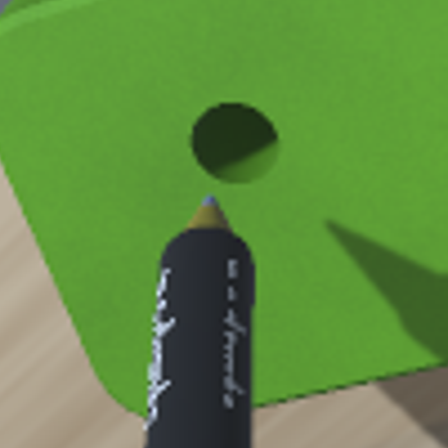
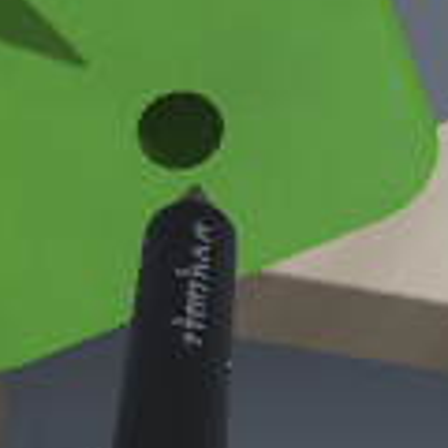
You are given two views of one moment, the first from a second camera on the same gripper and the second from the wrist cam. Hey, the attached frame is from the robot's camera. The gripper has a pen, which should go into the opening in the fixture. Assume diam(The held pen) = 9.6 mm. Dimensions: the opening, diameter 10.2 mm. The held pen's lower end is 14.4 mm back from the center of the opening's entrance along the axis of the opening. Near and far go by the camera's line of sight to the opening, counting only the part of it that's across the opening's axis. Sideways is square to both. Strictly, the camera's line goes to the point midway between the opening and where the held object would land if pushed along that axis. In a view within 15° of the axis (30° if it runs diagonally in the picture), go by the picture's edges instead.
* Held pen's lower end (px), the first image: (210, 198)
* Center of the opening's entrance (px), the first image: (235, 143)
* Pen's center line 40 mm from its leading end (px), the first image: (199, 416)
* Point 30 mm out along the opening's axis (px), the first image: (181, 264)
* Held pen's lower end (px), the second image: (195, 188)
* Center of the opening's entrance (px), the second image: (180, 130)
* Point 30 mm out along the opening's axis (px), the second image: (214, 259)
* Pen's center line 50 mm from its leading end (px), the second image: (172, 424)
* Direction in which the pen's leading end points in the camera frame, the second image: [0.01, -0.35, 0.94]
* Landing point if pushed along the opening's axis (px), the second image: (180, 130)
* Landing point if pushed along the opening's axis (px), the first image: (235, 144)
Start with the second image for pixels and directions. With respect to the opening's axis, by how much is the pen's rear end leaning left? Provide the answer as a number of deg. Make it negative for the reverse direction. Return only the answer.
8
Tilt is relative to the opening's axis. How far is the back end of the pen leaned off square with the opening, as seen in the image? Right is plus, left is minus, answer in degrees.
-8°
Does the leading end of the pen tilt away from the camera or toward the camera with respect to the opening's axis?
Away
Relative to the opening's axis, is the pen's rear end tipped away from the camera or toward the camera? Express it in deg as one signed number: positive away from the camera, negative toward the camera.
-6
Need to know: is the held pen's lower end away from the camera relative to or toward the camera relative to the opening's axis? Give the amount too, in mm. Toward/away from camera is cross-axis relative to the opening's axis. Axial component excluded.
Toward, 0.1 mm
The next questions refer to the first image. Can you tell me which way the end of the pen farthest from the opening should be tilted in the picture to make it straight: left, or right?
Left
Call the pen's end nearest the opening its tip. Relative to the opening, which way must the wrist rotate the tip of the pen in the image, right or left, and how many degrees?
Right, 10 degrees
